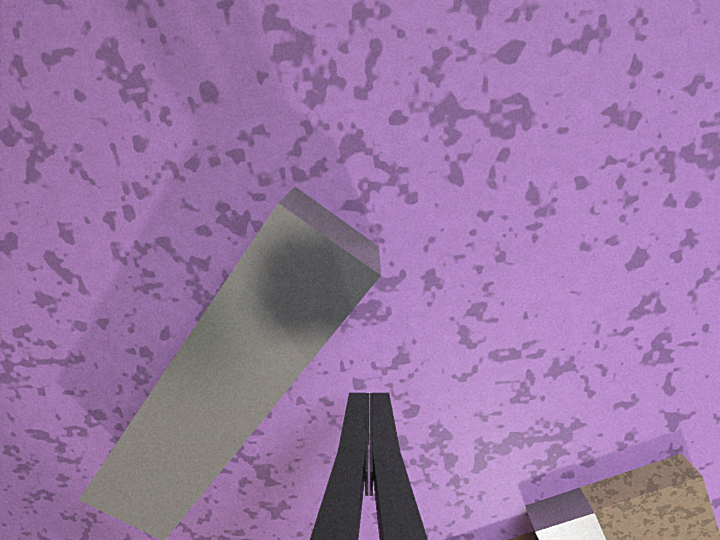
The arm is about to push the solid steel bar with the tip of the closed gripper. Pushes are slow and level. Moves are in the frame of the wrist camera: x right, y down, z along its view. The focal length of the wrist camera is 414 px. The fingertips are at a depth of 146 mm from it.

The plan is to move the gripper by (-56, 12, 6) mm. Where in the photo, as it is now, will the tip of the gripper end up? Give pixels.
(214, 431)

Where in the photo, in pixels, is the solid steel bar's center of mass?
(224, 376)

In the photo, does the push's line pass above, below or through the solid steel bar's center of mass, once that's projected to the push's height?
Below it

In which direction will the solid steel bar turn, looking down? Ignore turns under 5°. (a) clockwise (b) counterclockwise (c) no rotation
a

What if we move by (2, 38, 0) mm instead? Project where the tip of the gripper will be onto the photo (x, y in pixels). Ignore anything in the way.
(375, 512)

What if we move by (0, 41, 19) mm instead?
(368, 491)
